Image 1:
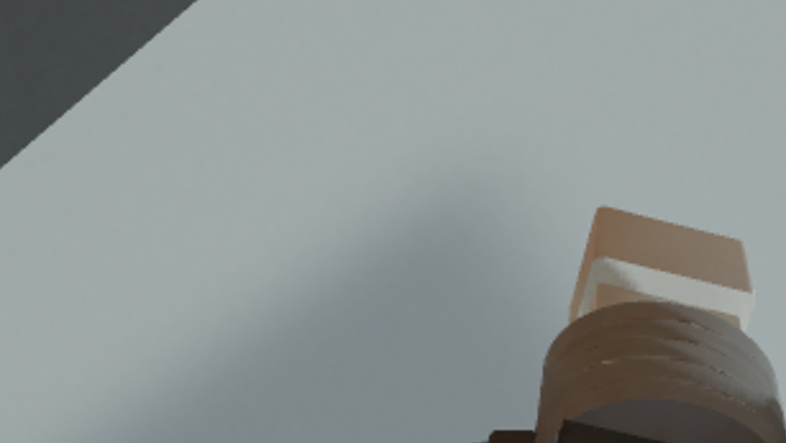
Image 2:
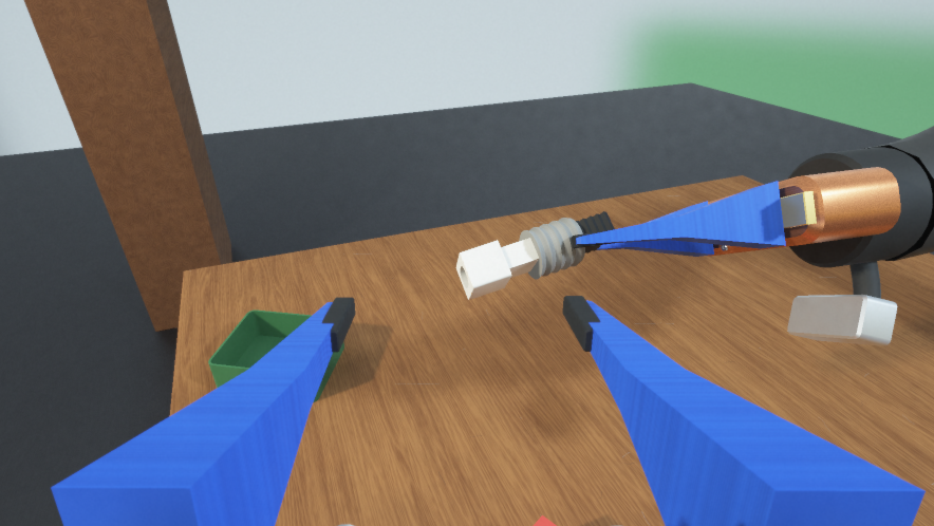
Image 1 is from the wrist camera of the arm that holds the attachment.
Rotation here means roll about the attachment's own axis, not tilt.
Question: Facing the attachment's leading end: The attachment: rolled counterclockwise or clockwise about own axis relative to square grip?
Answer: Counterclockwise

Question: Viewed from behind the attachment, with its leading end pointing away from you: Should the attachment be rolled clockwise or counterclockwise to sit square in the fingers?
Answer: Counterclockwise
